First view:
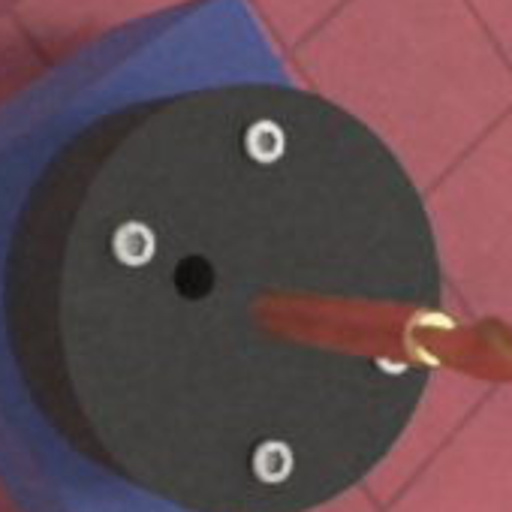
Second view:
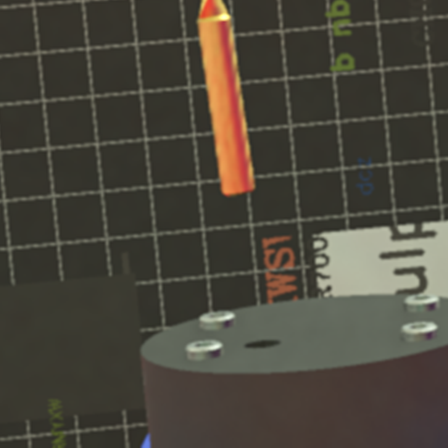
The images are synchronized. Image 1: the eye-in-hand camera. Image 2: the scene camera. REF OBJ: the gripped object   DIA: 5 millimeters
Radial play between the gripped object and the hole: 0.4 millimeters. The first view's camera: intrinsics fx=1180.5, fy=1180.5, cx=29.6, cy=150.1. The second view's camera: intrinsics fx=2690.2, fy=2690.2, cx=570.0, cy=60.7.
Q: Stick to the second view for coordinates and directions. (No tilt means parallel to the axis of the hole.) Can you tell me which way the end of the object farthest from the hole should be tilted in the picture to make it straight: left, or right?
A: Right

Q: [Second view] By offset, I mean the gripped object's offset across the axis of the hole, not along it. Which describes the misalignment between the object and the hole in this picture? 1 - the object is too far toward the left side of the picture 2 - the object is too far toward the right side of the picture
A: 1

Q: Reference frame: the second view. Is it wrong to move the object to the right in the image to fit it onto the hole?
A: No

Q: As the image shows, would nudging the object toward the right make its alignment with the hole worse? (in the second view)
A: No

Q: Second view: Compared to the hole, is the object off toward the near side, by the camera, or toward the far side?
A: Toward the near side, 4.7 mm.

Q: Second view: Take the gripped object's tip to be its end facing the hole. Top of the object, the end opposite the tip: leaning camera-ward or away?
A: Camera-ward

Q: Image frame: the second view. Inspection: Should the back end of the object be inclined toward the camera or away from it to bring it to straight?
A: The back end should be inclined 2° away from the camera.

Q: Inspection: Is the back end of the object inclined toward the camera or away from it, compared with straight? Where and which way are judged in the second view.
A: The back end is inclined 2° toward the camera.
